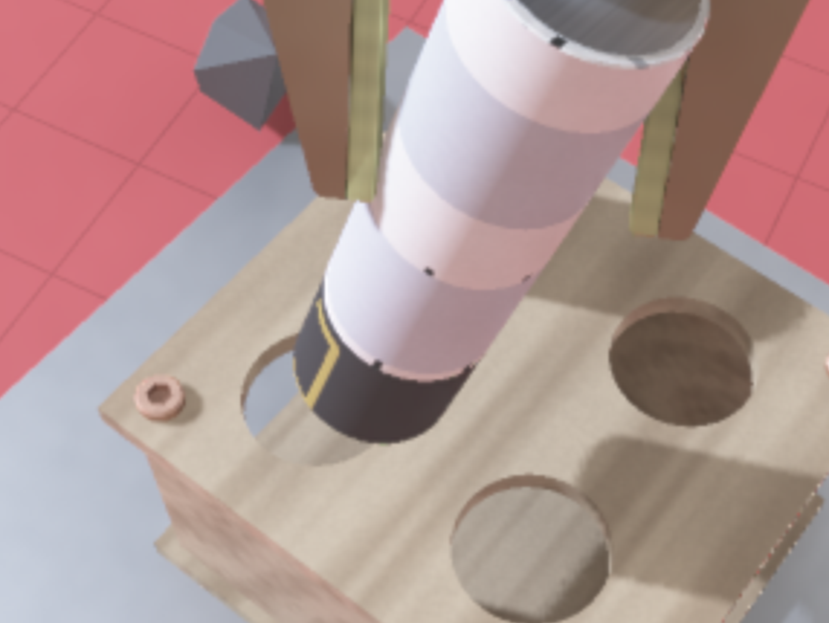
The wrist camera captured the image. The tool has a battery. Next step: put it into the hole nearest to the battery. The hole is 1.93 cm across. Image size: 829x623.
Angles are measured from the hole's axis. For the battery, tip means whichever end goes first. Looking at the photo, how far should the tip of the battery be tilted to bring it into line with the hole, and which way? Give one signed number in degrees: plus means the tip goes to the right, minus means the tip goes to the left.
16°
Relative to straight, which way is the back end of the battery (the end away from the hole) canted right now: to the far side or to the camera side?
Camera side
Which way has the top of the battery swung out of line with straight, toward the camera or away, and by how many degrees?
Toward the camera, 3°
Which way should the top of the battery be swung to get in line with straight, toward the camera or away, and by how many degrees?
Away from the camera, 3°
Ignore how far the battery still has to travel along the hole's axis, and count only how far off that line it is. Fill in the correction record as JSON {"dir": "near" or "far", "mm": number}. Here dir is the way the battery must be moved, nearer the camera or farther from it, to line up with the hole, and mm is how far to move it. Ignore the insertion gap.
{"dir": "far", "mm": 7.8}
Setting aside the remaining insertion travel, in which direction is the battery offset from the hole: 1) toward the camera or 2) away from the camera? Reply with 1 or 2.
1
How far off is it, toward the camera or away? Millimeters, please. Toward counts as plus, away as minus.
+7.8 mm
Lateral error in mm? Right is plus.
6.6 mm
